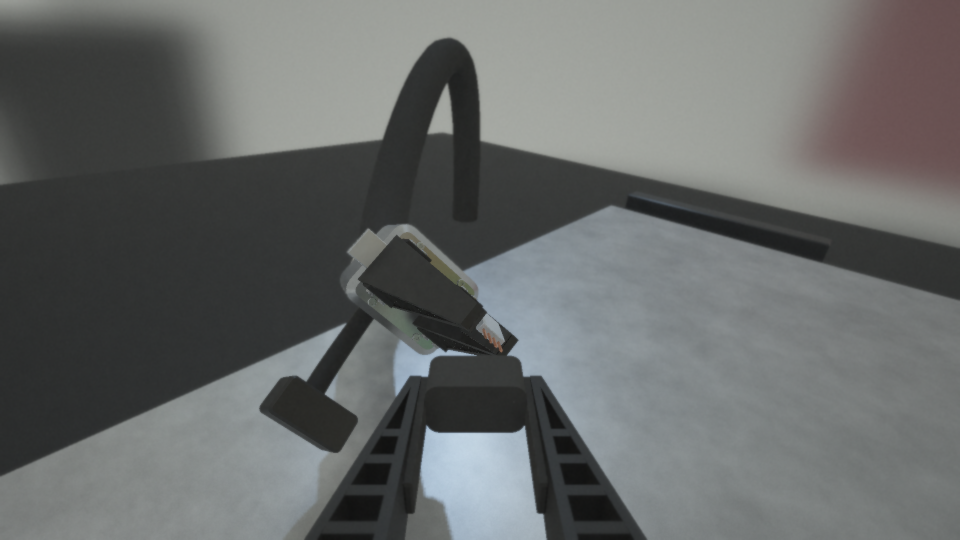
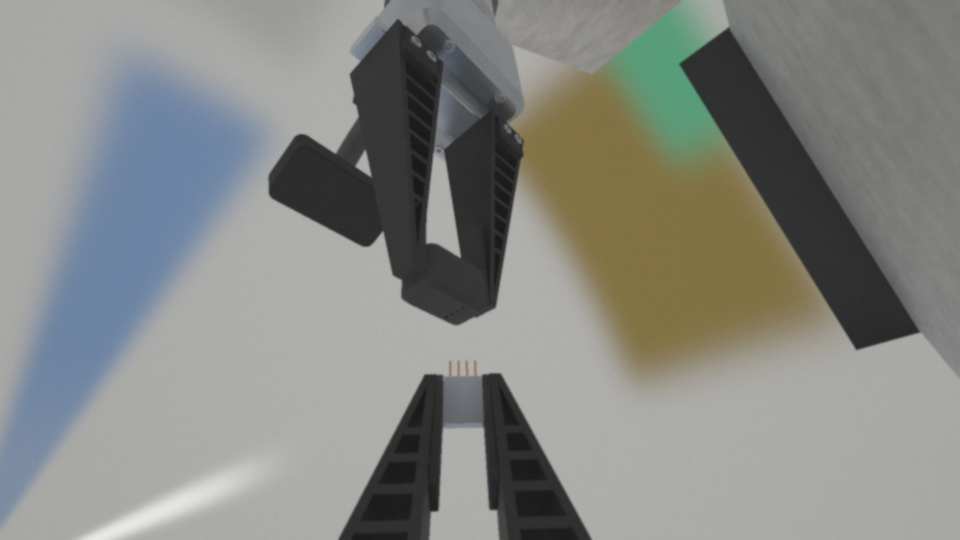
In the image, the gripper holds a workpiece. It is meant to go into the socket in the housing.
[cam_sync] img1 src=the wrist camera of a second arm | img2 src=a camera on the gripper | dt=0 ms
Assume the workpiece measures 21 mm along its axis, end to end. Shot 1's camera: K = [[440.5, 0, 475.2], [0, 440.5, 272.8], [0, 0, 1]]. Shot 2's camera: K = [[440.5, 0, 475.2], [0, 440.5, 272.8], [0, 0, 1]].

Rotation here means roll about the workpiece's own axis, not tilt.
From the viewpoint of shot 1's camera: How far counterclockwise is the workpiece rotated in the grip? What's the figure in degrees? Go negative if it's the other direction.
0
